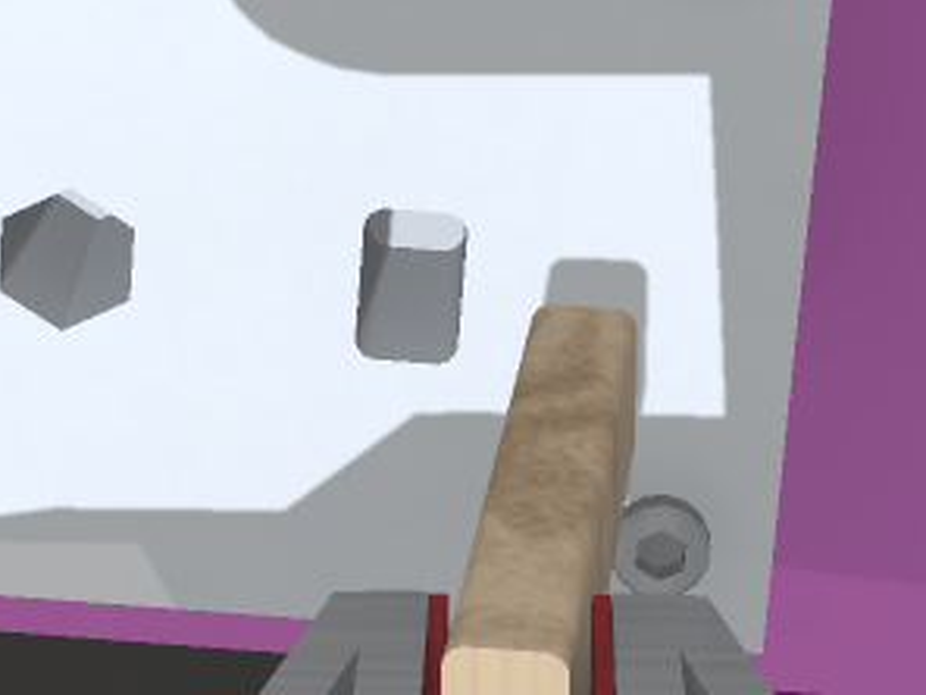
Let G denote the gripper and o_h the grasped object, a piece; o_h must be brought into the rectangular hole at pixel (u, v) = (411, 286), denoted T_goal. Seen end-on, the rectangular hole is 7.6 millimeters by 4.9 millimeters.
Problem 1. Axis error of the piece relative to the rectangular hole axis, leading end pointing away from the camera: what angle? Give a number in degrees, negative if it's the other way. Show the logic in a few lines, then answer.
Leading end at [583, 383]
20 mm back along its center line: [528, 632]
If it were straight, that would be at [589, 613]
The difference has a component of 22.3 px further from the camera
At about 24.06 px/mm, that's 22.3 / 24.06 = 0.9 mm
Its rear end leans asin(0.9 / 20) = 3° that way, so its leading end points nearer to the camera
Answer: -3

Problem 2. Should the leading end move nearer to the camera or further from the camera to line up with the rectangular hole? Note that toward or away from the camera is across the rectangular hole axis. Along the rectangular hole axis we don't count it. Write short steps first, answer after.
Leading end at [583, 383], rectangular hole at [411, 286]
Gap along the axis ≈ 11.4 mm
Pushed straight in, it lands at [580, 278]
Its miss has a component of 13.7 px nearer to the camera
Scale that way ≈ 19.83 px/mm
Offset = 13.7 / 19.83 = 0.7 mm
Answer: Further

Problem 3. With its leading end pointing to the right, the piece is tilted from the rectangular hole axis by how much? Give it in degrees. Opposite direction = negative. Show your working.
Leading end at [583, 383]
20 mm back along its center line: [528, 632]
If it were straight, that would be at [589, 613]
The difference has a component of 60.1 px to the left
At about 26.2 px/mm, that's 60.1 / 26.2 = 2.3 mm
Its rear end leans asin(2.3 / 20) = 7° that way, so its leading end points to the right
Answer: +7

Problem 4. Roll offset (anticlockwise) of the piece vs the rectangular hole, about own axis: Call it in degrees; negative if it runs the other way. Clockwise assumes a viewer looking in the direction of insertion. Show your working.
Across its leading end, its midline runs from [530, 380] to [635, 387]
Matched to the rectangular hole, that would run from [530, 376] to [635, 390]
So it's rolled about 4° anticlockwise
Answer: +4

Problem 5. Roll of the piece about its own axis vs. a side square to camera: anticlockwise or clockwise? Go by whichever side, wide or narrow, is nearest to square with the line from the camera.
Anticlockwise

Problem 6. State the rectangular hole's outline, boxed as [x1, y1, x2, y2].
[353, 206, 469, 365]

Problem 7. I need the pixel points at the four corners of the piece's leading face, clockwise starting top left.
[531, 303], [637, 310], [634, 463], [529, 456]

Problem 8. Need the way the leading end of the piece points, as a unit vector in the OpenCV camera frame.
[0.12, -0.24, 0.96]

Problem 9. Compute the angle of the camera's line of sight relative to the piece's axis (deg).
28 degrees
